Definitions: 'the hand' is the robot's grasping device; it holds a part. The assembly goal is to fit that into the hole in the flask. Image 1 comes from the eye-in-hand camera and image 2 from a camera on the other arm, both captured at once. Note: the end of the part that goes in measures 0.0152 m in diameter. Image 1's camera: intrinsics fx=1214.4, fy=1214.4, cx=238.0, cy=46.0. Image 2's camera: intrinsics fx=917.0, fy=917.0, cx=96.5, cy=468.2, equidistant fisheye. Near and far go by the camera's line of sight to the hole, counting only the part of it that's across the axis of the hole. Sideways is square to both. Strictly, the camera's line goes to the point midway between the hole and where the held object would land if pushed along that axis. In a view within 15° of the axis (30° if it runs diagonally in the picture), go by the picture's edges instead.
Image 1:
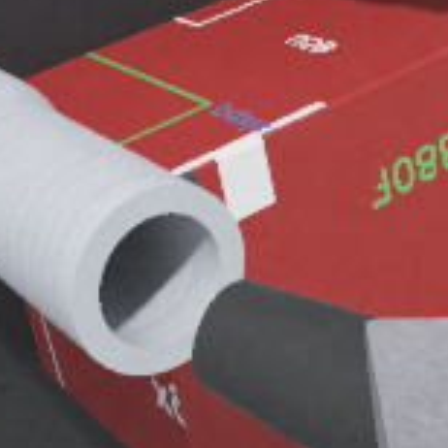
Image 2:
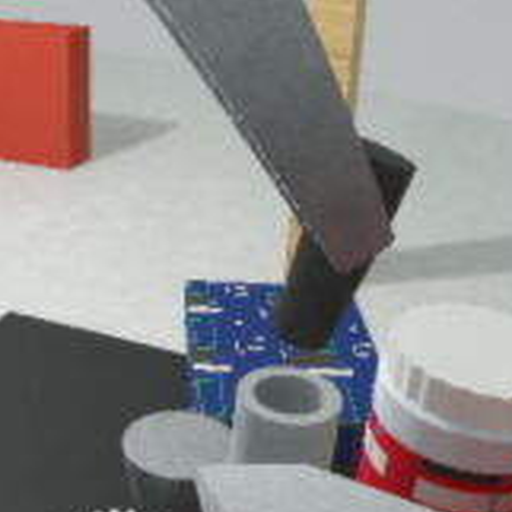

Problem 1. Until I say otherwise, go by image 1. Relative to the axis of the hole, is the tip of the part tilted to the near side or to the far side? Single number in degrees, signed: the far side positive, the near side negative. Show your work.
If it were straight, the part would be seen about 41° from end-on
It's seen about 54° from end-on
Its rear end leans 54 - 41 = 13° to the far side, so its tip points to the near side
Answer: -13
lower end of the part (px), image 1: [232, 335]
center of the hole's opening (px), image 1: [161, 280]
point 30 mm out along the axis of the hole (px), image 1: [323, 389]
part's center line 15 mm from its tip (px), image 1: [349, 387]
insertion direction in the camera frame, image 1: [-0.55, -0.18, 0.81]
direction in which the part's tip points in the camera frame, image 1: [-0.75, -0.18, 0.64]
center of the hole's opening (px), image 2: [289, 394]
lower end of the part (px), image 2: [298, 335]
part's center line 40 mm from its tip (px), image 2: [374, 156]
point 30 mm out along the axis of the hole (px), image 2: [306, 264]
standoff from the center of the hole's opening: 14.6 mm
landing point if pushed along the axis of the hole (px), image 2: [290, 396]
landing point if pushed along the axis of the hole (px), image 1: [161, 286]
